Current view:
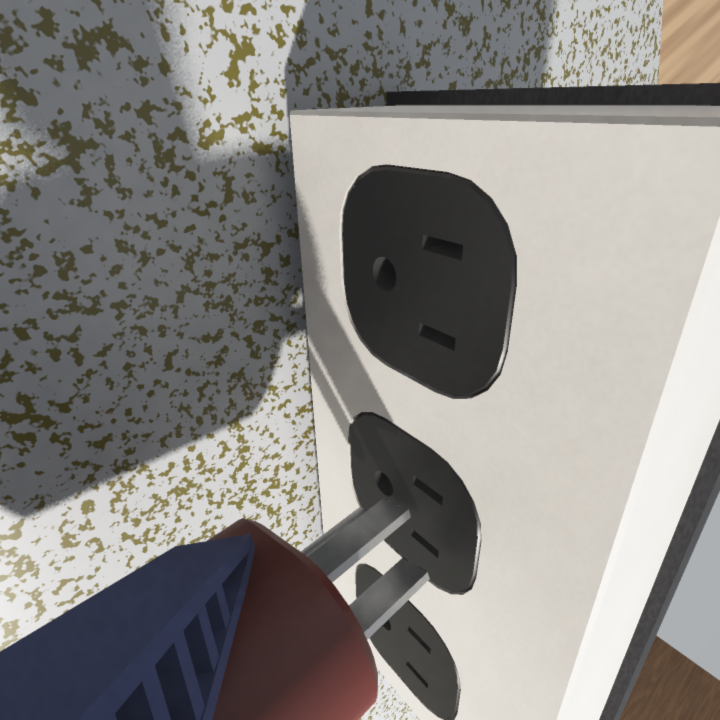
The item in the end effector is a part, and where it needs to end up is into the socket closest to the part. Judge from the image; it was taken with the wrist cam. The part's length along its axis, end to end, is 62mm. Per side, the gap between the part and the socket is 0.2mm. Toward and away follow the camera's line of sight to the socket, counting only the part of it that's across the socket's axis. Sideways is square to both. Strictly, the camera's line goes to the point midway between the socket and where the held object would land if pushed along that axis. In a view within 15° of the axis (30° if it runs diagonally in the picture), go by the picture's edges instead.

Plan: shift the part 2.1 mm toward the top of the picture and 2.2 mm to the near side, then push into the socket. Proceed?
No. Tilt the part's tail end 4° toward the top of the picture, pivoting on its tip. Turn it 18° clockwise, as seen from its tail end. Then make that move, and guide it straight in.
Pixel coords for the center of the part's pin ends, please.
(388, 527)
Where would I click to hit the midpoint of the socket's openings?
(405, 501)
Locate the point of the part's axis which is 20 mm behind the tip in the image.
(297, 601)
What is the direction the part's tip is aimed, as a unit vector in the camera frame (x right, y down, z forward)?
[0.74, -0.39, 0.55]
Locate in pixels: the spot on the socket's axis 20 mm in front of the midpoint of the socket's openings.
(314, 561)
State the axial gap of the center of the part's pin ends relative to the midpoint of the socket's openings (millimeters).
4.7
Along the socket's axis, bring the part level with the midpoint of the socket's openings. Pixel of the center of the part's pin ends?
(406, 514)
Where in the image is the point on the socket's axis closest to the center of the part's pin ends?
(386, 513)
